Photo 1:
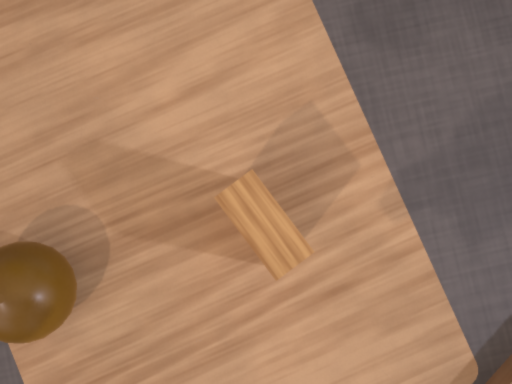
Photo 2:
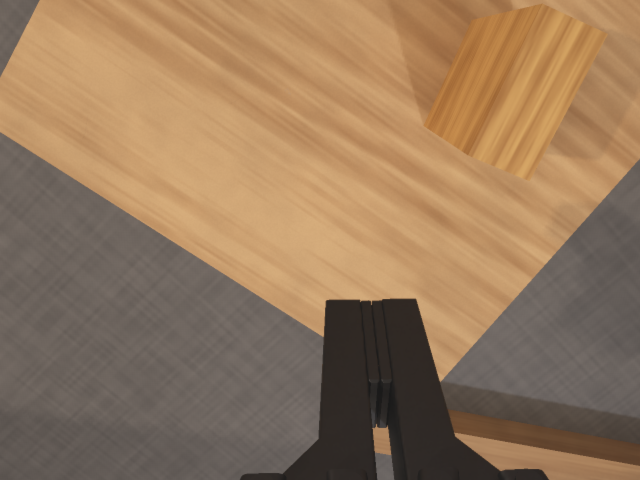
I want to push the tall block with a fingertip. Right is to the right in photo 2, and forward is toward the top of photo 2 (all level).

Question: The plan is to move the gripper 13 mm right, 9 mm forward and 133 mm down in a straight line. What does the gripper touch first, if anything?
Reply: Nothing
